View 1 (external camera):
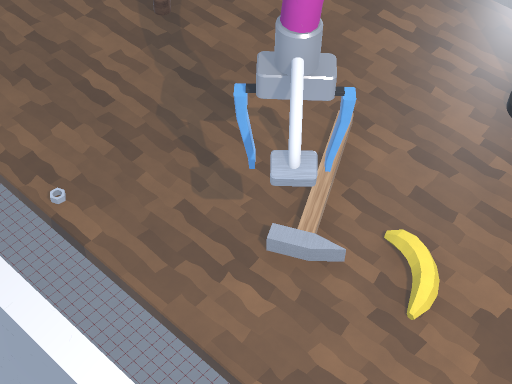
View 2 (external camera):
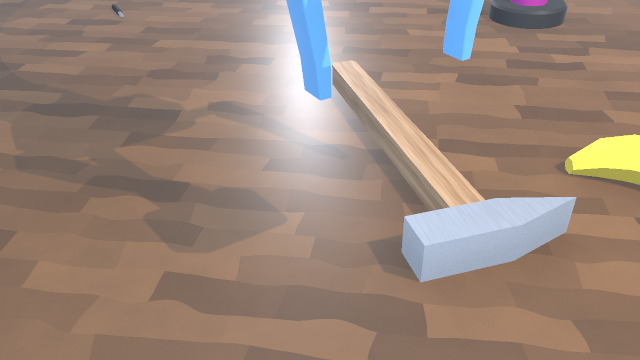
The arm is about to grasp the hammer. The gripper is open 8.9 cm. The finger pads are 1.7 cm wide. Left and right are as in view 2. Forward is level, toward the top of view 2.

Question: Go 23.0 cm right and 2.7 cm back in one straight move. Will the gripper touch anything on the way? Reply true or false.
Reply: false
